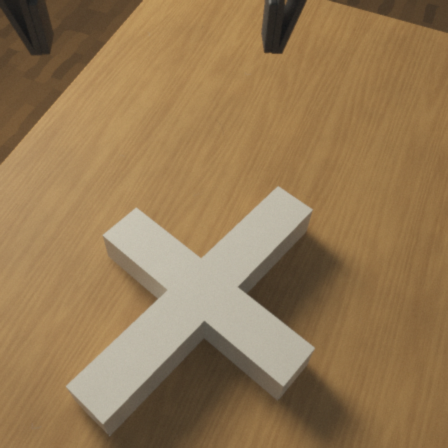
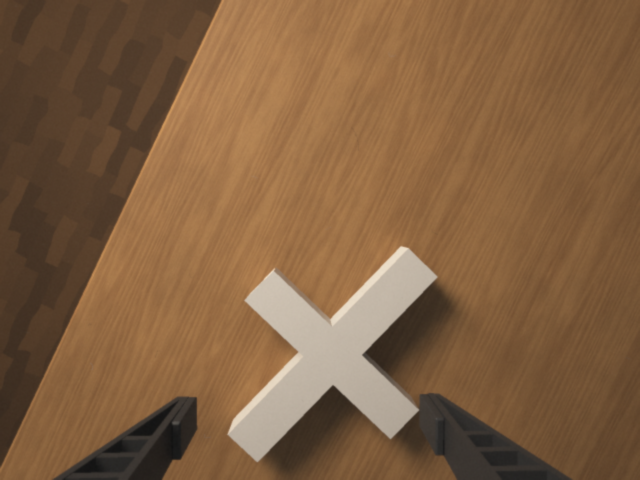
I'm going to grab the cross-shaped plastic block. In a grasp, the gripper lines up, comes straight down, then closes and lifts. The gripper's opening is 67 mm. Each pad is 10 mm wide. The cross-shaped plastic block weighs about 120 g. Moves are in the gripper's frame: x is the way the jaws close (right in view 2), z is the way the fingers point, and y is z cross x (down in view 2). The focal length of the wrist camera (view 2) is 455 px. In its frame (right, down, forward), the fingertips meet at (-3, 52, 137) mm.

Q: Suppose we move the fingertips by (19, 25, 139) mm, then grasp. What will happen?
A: It's held firmly, and lifts cleanly.
